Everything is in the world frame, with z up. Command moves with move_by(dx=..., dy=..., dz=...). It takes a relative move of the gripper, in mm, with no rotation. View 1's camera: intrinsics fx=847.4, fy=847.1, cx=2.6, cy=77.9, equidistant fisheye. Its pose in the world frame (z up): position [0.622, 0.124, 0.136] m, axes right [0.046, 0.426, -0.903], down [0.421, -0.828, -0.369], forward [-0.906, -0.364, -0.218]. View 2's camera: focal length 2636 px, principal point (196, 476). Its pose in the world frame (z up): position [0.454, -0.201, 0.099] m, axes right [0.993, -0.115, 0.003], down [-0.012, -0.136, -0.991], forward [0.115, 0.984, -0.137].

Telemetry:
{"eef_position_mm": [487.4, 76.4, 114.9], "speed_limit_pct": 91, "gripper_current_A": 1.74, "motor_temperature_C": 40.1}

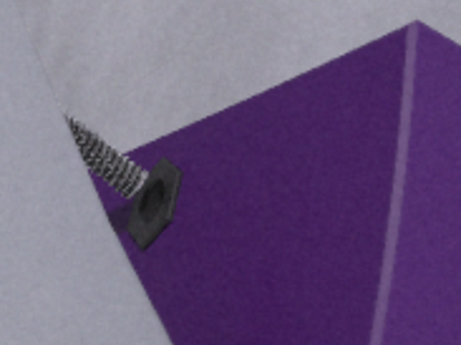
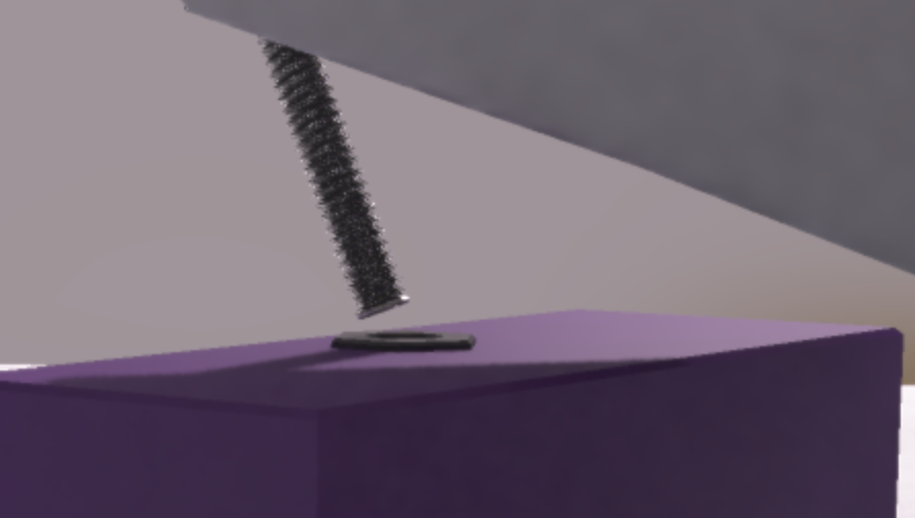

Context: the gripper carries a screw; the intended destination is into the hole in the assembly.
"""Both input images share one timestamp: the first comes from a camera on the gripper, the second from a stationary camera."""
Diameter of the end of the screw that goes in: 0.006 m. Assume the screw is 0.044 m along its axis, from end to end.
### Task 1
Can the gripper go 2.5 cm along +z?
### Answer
move_by(dx=0.0, dy=0.0, dz=25.0)
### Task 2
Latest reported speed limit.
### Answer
91%
